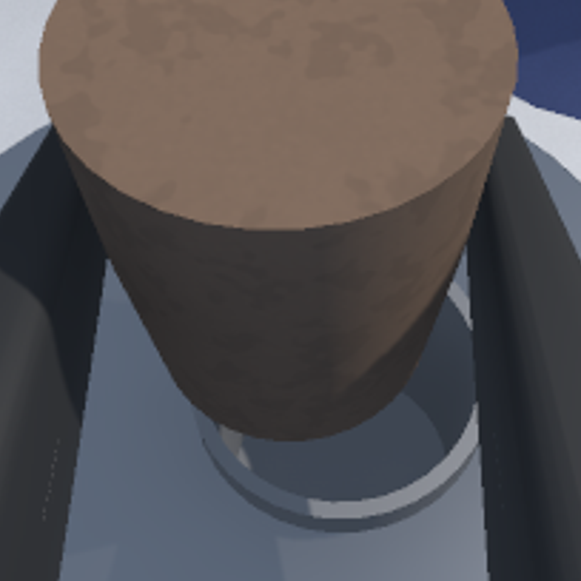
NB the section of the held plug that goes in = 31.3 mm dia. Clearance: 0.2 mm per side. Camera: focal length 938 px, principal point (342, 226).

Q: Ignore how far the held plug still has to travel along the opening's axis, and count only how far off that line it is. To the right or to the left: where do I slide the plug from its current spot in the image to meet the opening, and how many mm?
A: To the right, 4.9 mm

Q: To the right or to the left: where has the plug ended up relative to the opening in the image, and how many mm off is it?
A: To the left, 4.9 mm

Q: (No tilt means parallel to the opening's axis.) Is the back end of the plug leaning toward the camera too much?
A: No
